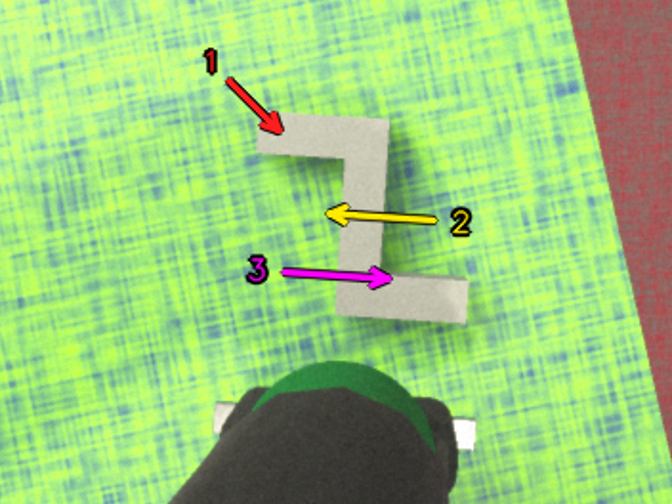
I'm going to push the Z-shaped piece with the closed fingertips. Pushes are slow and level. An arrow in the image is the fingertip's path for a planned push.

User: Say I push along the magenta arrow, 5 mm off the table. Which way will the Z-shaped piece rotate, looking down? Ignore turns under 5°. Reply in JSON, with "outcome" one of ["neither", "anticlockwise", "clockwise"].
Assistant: {"outcome": "anticlockwise"}
